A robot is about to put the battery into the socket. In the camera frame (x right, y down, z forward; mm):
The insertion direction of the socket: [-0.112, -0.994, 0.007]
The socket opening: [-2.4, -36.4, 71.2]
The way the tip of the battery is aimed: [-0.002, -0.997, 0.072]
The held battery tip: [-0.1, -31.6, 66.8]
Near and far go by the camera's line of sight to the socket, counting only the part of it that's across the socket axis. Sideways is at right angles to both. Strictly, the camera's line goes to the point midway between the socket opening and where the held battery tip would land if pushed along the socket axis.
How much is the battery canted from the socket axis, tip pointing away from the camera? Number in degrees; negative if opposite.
4

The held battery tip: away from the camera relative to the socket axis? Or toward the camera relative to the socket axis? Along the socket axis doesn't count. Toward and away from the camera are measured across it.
Toward

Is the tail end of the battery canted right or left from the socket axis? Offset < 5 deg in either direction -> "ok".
Left

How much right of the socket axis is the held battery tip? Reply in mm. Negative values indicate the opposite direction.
2.0
